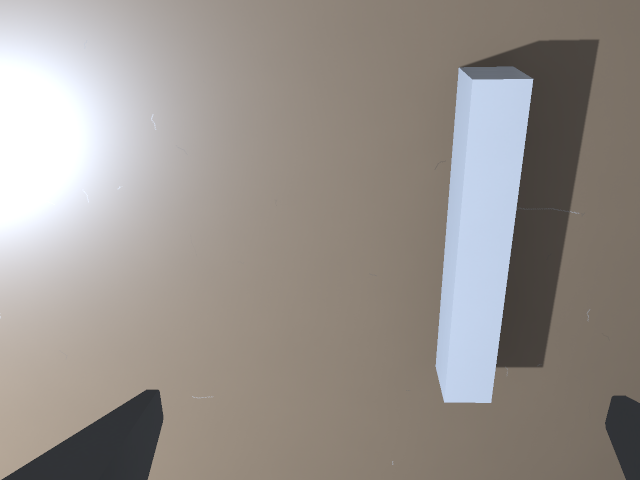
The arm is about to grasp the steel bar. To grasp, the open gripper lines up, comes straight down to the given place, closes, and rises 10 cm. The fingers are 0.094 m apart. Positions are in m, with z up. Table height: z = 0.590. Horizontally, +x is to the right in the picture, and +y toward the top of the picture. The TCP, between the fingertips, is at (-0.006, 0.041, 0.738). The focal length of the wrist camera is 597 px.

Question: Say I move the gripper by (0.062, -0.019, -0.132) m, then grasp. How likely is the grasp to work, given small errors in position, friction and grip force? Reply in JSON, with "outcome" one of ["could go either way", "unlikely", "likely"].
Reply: {"outcome": "likely"}
